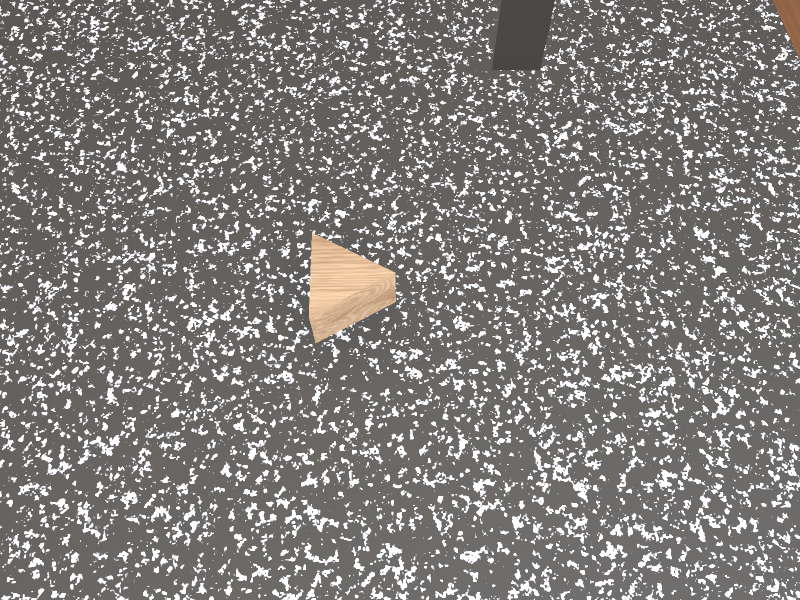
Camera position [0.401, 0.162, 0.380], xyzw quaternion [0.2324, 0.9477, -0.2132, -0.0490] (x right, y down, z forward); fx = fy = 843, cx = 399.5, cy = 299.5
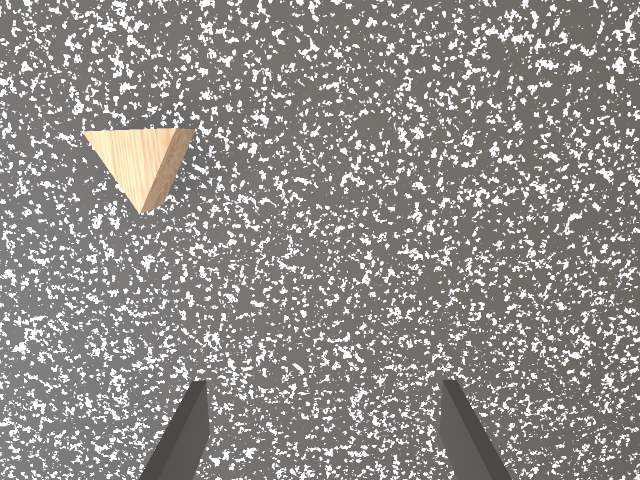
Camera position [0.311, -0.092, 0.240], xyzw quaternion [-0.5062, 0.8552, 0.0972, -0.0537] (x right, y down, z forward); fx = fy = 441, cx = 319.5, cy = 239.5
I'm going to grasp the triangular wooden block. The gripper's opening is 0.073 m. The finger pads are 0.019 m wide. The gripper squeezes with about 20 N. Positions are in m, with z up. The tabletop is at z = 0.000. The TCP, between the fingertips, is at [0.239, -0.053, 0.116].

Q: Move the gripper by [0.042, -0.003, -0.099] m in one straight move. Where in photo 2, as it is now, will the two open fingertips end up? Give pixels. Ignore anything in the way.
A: [219, 227] and [360, 227]

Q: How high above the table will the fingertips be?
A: 0.017 m

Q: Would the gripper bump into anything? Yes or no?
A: No

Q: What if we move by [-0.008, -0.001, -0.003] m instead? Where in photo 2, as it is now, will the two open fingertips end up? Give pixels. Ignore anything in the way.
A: [225, 418] and [449, 418]

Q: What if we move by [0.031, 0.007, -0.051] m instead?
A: [185, 283] and [361, 282]

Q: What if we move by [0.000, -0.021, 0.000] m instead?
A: [266, 377] and [501, 376]

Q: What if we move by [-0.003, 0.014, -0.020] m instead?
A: [194, 397] and [393, 397]

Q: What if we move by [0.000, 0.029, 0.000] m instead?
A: [133, 445] and [358, 445]

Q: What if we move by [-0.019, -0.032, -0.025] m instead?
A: [326, 370] and [523, 369]
